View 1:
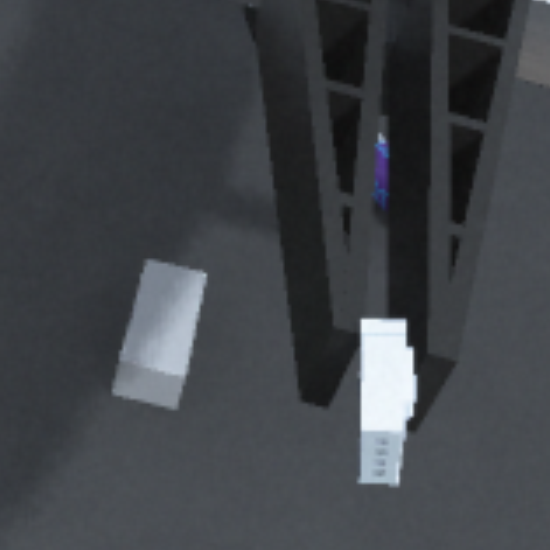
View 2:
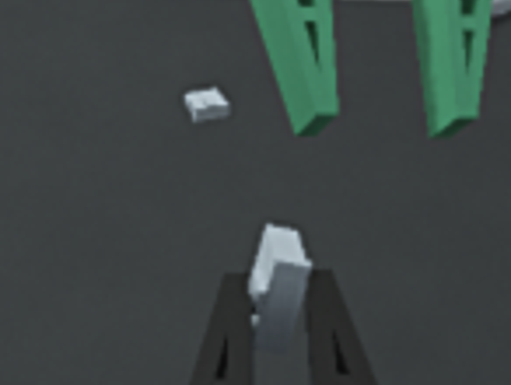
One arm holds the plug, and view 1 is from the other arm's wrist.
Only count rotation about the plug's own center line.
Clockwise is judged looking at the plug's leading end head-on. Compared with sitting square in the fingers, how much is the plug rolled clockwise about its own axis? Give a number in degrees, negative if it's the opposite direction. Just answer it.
-17

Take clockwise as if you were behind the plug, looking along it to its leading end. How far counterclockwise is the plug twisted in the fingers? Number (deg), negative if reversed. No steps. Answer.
-17
